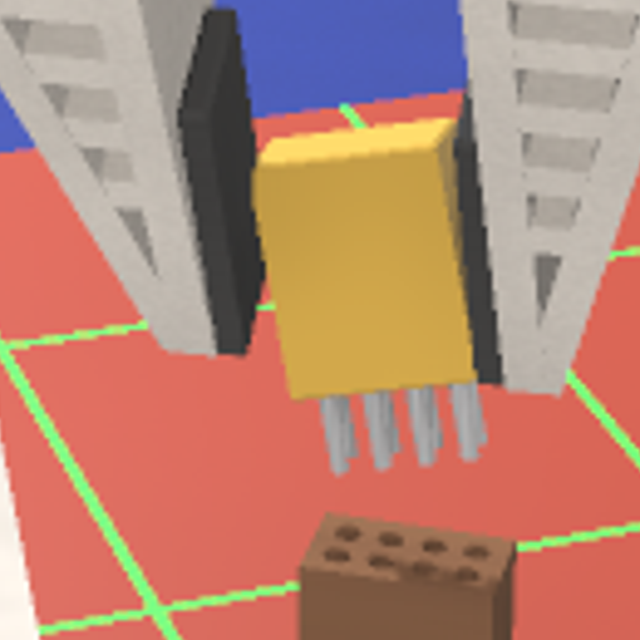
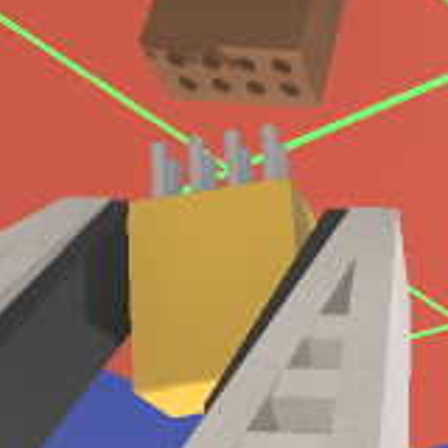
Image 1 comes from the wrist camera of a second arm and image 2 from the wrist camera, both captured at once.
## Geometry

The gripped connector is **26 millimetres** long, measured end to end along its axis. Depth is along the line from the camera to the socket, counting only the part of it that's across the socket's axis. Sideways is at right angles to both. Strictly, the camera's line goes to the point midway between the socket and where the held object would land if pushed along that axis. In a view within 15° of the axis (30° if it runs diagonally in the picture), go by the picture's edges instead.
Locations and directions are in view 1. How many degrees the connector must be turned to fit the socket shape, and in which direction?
3° clockwise

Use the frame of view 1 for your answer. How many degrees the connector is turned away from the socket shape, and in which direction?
3° counterclockwise

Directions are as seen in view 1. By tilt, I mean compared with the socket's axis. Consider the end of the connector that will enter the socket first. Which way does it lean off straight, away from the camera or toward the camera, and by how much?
Toward the camera, 11°

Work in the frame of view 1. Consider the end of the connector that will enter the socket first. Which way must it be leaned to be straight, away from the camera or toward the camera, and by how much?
Away from the camera, 11°

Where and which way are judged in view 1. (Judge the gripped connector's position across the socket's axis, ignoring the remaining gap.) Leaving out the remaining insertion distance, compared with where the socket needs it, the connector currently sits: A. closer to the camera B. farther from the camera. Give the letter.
B

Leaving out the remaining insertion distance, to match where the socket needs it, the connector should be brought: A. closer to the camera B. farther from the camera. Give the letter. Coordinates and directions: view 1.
A

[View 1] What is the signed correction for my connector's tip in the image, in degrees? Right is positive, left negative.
-12°

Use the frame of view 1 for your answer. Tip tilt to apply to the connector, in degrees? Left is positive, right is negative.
+12°

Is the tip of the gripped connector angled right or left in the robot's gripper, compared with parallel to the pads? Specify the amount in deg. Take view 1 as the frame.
Right, 13 degrees
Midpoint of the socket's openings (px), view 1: x=408, y=552
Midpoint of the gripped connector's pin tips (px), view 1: x=410, y=456
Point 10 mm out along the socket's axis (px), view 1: x=411, y=442
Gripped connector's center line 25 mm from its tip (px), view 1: x=353, y=152
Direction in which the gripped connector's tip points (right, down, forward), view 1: [0.18, 0.96, 0.22]
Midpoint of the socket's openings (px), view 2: x=232, y=75
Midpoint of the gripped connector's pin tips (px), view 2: x=220, y=146
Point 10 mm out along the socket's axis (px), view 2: x=208, y=154
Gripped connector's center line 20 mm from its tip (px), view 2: x=232, y=332
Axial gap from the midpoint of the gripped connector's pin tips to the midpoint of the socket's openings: 8.0 mm
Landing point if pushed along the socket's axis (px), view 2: x=238, y=83
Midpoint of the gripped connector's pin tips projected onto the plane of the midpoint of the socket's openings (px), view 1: x=407, y=545

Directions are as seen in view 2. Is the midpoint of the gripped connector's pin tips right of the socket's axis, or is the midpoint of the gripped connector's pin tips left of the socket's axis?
Right
